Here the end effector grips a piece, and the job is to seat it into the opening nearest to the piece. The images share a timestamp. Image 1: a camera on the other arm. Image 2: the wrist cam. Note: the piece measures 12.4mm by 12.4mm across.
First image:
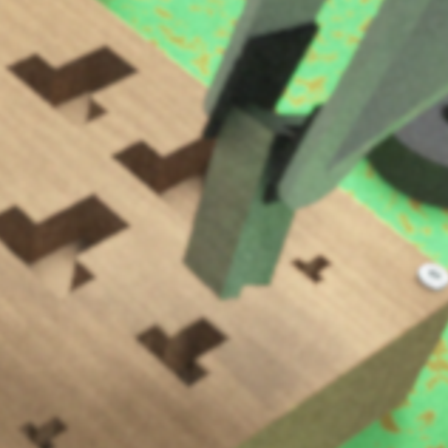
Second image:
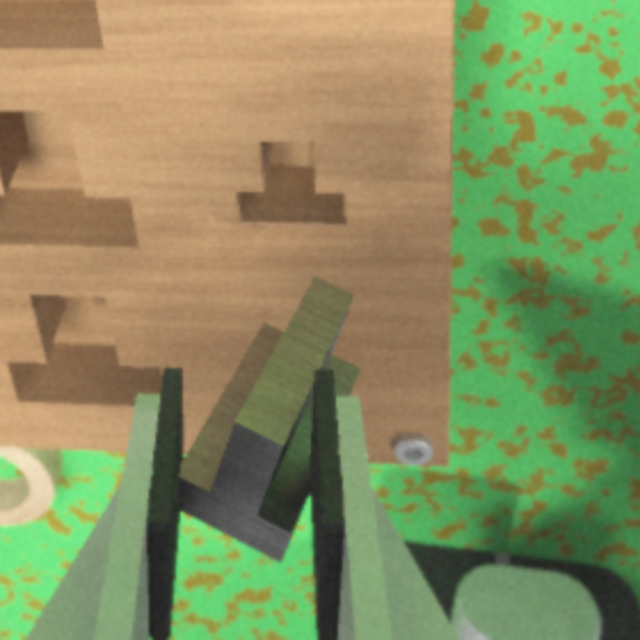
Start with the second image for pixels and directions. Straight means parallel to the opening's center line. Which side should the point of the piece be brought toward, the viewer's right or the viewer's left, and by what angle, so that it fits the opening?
The viewer's left, 13°
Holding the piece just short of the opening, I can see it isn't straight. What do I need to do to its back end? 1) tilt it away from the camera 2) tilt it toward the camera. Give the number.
1
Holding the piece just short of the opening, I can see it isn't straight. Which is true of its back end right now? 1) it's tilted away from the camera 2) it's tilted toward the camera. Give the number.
2
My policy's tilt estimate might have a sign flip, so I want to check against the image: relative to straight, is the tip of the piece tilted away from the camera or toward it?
The tip is tilted away from the camera.
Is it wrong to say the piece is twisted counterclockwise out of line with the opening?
Yes
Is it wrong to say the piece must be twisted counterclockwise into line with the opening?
No
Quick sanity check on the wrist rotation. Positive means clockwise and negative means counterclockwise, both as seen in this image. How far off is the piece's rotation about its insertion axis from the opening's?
18°
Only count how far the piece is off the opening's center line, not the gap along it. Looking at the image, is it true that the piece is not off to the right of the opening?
No
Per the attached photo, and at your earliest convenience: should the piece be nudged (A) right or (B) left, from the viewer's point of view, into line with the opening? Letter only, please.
B
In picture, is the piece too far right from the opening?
Yes
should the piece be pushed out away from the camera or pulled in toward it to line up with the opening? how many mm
pulled in toward the camera, 1 mm
